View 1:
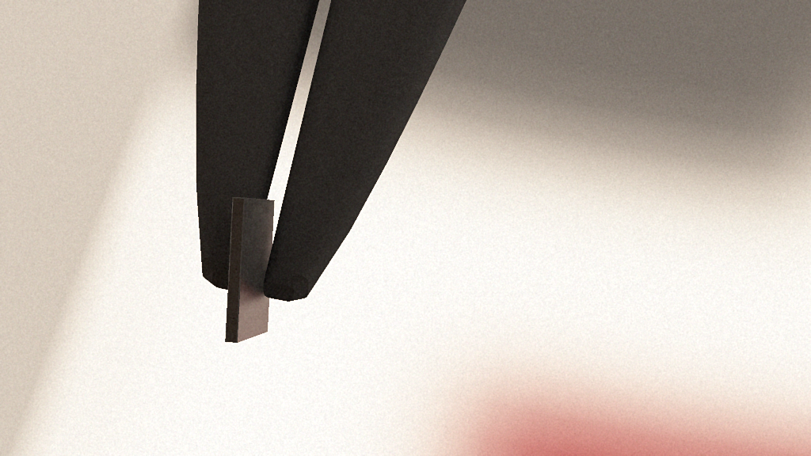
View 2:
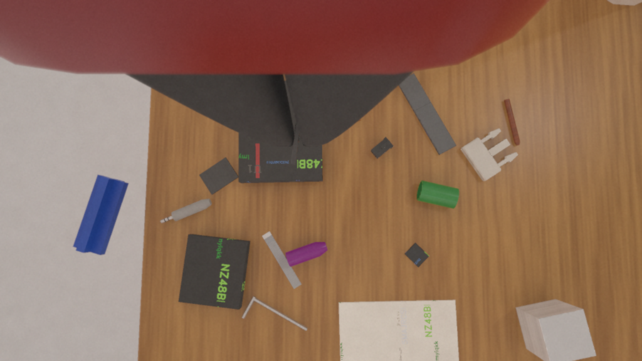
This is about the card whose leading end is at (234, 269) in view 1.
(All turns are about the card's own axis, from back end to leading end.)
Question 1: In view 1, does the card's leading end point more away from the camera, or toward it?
Toward
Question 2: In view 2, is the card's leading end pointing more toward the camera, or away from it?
Away
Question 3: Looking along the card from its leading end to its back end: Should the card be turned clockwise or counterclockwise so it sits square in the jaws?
Clockwise
